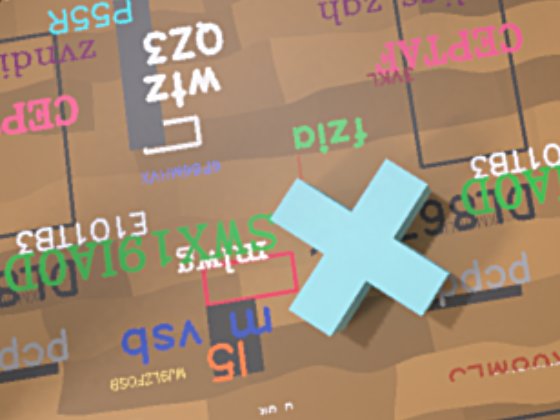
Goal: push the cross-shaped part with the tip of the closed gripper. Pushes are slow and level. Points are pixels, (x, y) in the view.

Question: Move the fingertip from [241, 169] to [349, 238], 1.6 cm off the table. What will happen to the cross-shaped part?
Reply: It slides along with almost no turn.
